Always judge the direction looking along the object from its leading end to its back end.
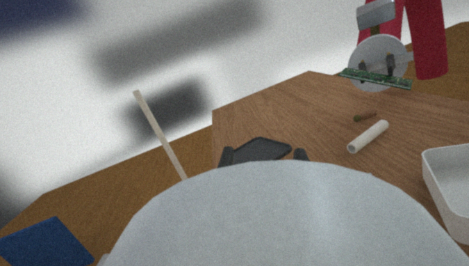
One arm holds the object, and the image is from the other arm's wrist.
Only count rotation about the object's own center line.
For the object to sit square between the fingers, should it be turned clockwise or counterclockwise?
Counterclockwise
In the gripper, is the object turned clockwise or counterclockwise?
Clockwise
